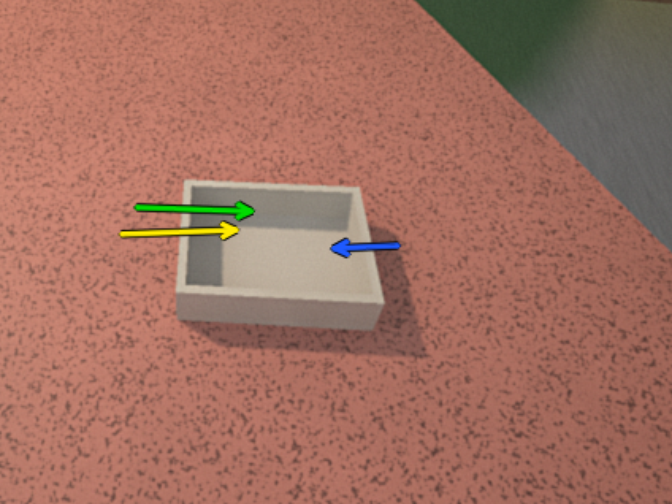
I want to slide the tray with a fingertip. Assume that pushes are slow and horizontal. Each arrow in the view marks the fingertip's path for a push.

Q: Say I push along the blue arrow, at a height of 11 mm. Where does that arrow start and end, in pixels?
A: From [397, 245] to [334, 248]

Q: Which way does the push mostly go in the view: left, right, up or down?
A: left

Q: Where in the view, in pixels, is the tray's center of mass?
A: [271, 254]

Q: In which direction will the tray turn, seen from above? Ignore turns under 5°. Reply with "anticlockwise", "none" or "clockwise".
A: none
